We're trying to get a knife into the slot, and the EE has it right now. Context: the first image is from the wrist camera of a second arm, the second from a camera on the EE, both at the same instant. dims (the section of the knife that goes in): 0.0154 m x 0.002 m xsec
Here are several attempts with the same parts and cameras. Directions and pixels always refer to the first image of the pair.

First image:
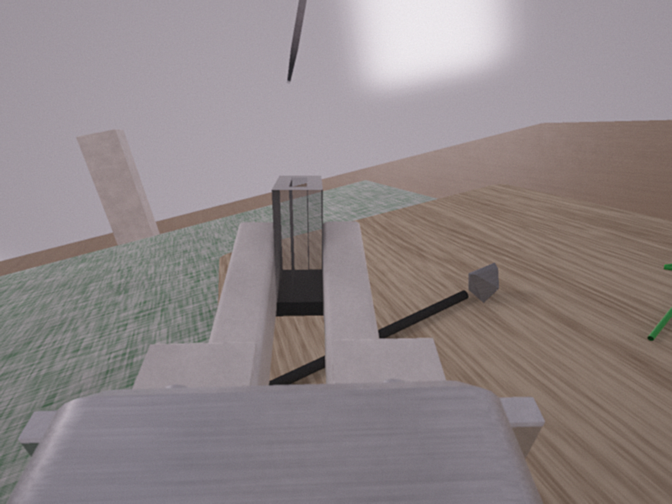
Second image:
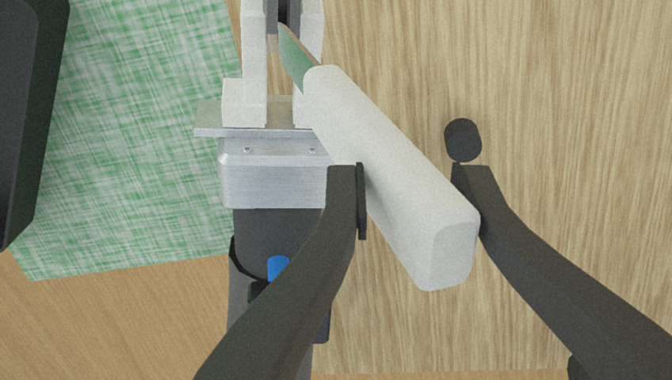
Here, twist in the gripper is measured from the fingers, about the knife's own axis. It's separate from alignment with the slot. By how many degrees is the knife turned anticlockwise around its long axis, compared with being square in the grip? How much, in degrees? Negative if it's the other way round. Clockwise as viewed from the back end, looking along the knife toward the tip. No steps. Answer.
-0.3
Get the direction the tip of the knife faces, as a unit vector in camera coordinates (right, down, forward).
[-0.21, 0.93, 0.30]

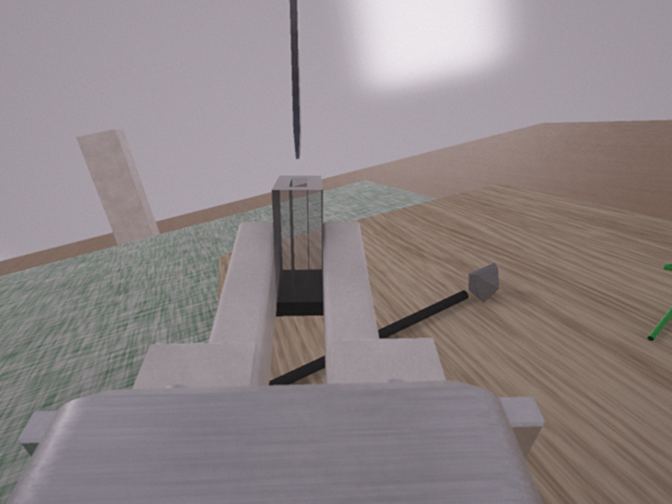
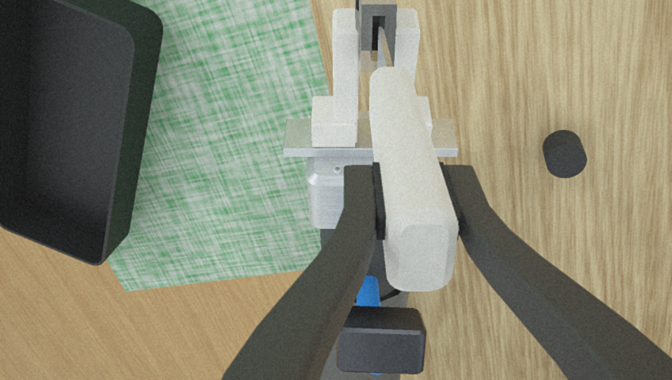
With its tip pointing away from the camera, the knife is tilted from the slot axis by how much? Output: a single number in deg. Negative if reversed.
0.0
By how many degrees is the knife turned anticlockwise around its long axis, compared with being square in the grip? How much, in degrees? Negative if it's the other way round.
0.0
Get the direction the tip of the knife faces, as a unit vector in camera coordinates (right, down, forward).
[0.00, 0.95, 0.31]

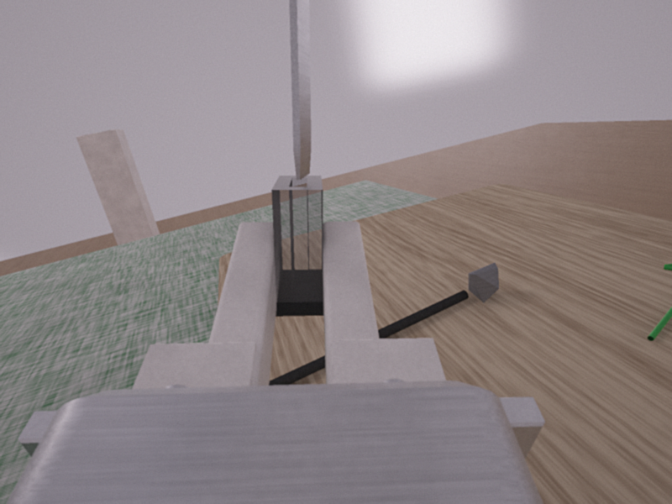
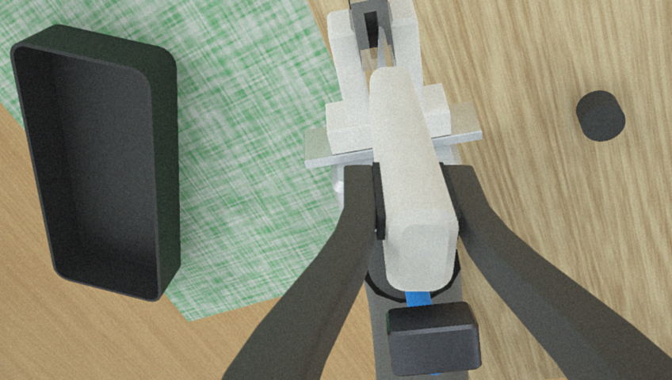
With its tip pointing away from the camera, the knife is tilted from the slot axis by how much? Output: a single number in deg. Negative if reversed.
0.0
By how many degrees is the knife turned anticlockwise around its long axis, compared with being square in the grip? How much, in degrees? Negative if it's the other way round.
0.0
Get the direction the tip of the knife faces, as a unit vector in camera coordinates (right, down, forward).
[0.00, 0.95, 0.31]

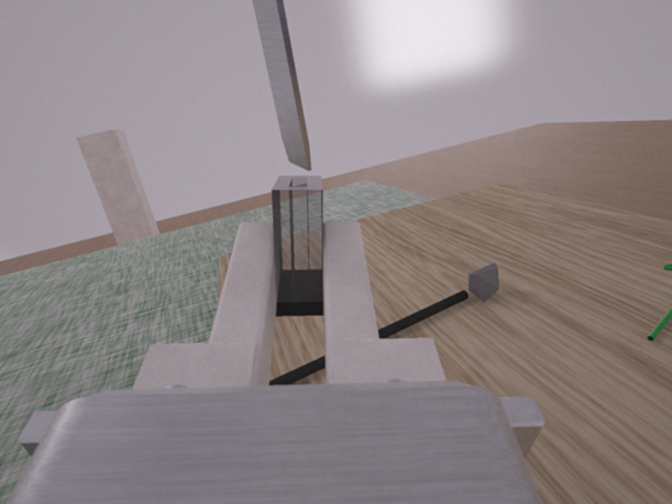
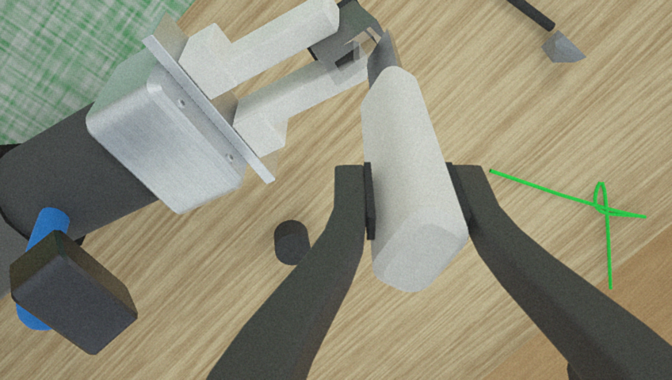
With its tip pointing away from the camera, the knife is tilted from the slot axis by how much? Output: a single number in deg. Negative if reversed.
11.7
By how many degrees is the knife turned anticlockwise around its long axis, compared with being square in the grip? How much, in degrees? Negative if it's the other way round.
-30.7
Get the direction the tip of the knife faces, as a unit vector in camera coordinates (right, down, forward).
[0.15, 0.85, 0.51]
